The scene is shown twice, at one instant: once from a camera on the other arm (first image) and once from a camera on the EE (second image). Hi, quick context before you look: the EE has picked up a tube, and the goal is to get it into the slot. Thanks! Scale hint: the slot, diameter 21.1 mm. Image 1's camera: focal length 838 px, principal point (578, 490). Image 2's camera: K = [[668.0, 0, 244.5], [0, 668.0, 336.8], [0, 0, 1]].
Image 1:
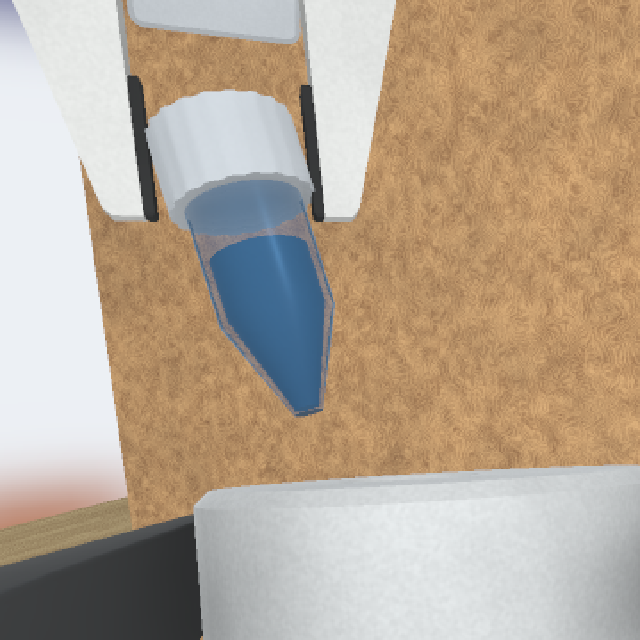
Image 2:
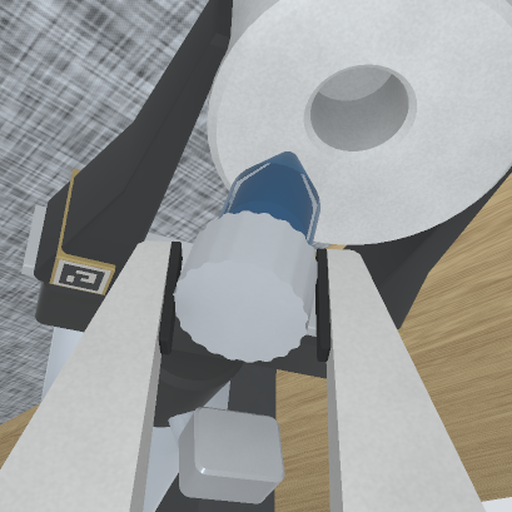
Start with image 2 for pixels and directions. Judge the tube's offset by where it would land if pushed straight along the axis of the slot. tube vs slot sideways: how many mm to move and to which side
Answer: 16 mm, right
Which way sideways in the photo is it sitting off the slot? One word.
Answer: left
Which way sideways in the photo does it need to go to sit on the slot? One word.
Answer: right
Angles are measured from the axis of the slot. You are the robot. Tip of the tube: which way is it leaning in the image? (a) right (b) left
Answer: a
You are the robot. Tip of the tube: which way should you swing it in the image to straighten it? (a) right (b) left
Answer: b
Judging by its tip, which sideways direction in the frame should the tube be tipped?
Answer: Left
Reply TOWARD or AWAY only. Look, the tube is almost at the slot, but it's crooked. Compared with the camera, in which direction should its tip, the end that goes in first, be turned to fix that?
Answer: TOWARD
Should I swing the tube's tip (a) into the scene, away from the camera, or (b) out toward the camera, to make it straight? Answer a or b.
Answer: b
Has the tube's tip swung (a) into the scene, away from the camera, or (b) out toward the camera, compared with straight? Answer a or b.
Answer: a
